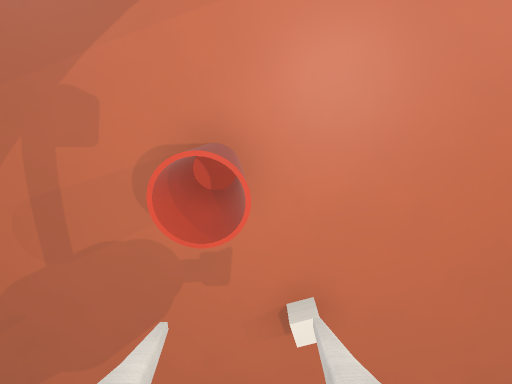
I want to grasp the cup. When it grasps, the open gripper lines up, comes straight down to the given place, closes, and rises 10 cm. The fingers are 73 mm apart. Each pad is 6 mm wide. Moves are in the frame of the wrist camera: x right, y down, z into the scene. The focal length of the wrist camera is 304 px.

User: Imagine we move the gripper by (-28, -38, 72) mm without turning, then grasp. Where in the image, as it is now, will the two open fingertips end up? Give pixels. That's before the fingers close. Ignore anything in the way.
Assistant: (157, 232) and (256, 229)

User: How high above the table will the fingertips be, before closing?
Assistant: 68 mm

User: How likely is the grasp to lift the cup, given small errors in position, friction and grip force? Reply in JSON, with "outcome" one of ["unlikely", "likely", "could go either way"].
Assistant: {"outcome": "unlikely"}
